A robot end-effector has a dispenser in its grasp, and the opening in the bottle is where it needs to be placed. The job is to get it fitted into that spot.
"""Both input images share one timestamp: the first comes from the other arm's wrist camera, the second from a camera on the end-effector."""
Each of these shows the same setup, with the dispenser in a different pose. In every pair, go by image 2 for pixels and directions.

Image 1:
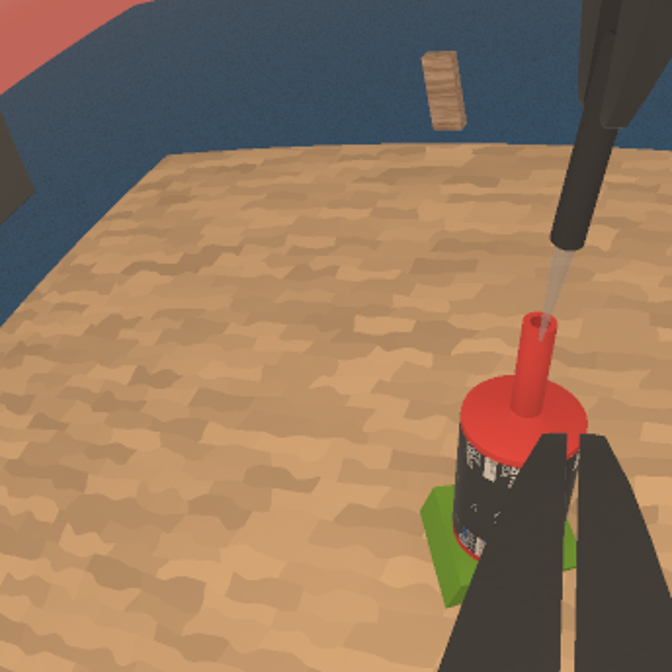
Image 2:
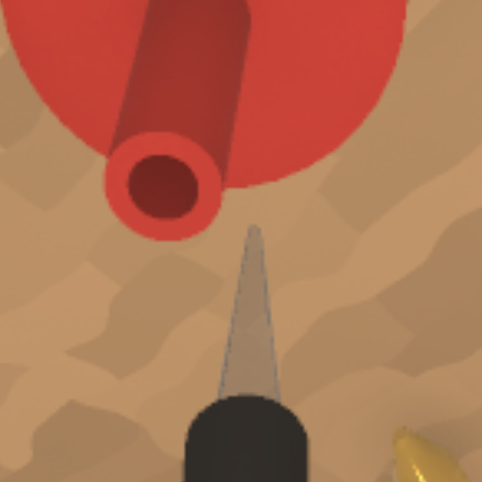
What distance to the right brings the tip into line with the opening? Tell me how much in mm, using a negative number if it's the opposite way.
-10
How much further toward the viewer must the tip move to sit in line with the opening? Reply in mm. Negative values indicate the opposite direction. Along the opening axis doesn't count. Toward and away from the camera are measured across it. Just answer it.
+2
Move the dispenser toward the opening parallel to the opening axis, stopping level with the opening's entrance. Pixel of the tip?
[254, 229]

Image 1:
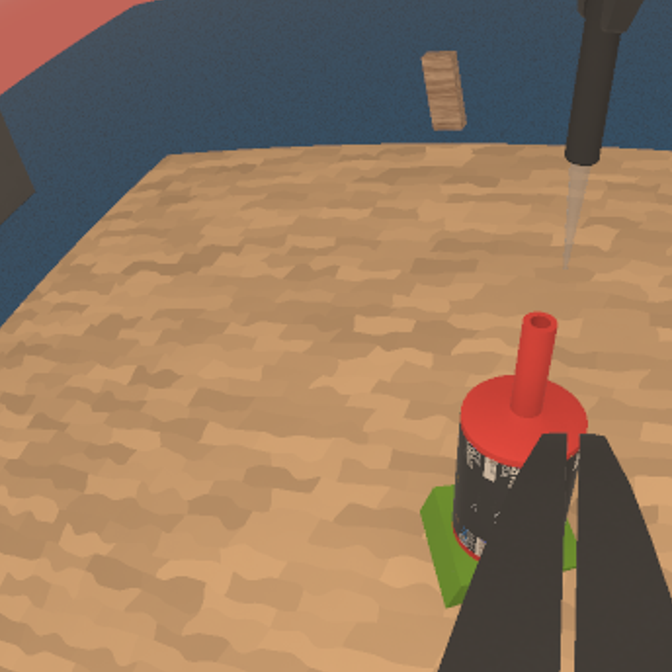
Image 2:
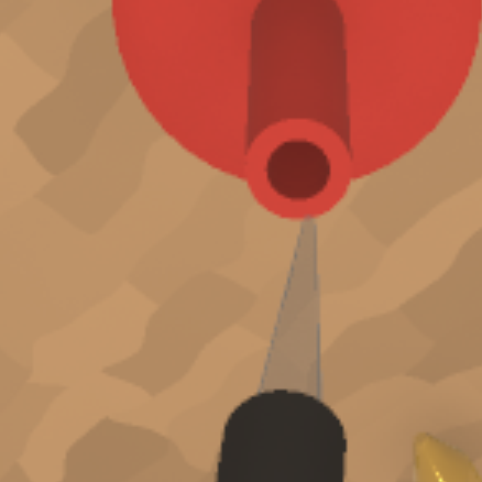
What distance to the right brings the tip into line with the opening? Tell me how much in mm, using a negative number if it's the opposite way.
-1
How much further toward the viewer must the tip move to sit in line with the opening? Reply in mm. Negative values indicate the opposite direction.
-5
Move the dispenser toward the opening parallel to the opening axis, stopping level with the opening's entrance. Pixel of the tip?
[308, 127]
